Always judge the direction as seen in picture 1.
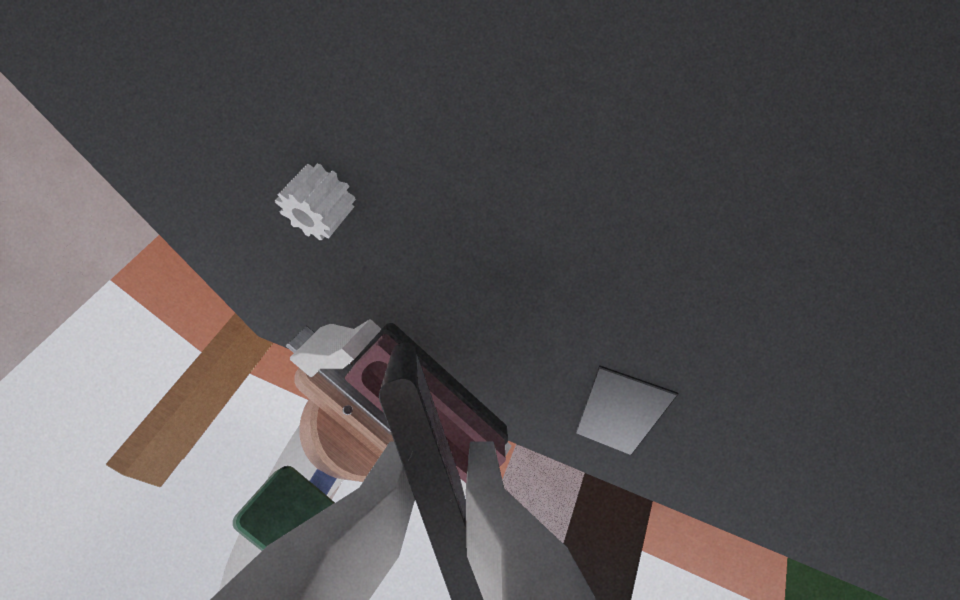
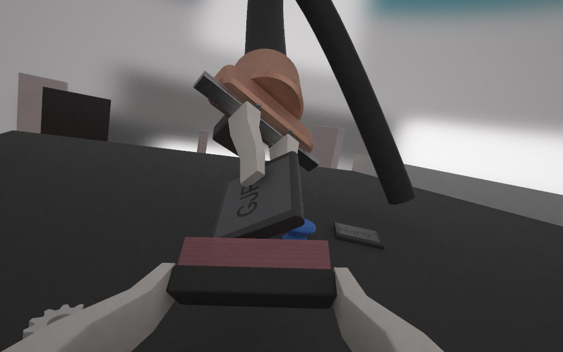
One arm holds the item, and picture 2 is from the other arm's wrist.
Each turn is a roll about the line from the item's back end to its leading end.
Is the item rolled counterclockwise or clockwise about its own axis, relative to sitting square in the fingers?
Counterclockwise

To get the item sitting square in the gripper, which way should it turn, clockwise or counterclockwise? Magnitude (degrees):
Clockwise, 18°
